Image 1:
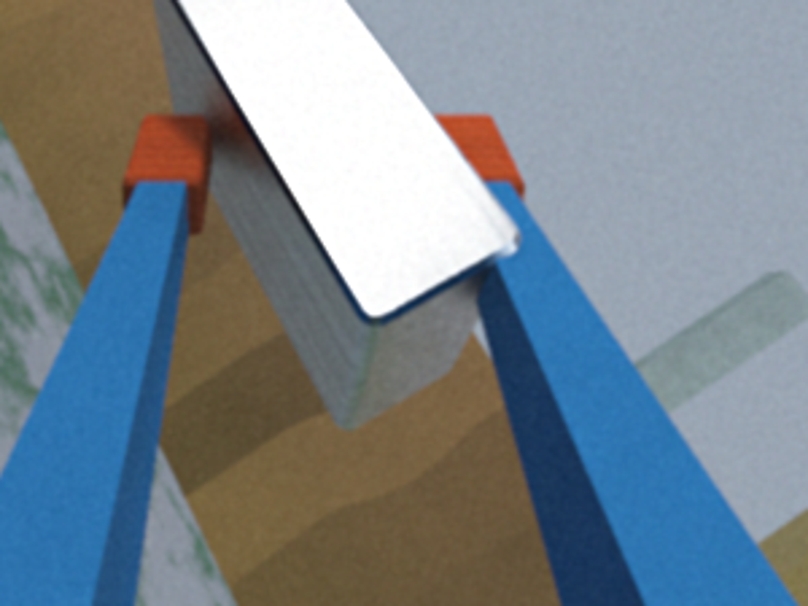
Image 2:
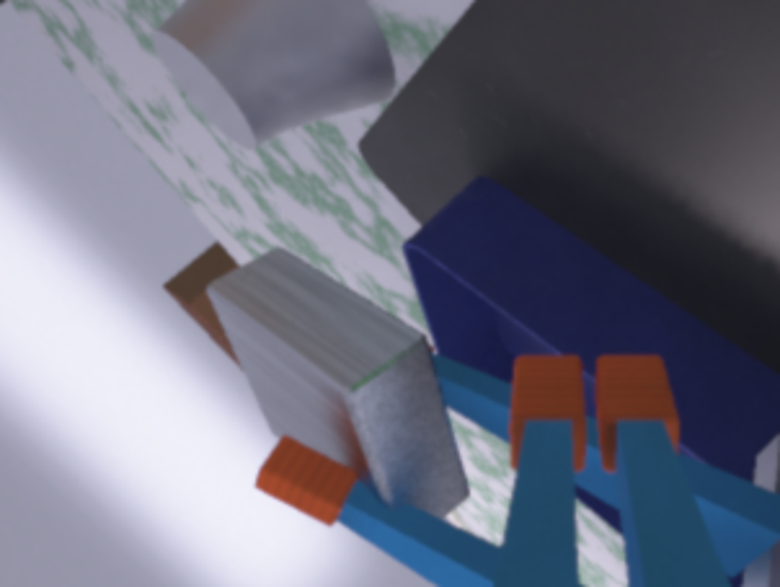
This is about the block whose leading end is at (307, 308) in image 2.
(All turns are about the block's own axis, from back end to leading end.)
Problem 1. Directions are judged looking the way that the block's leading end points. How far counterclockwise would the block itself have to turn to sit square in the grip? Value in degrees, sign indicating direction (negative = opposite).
-28.4
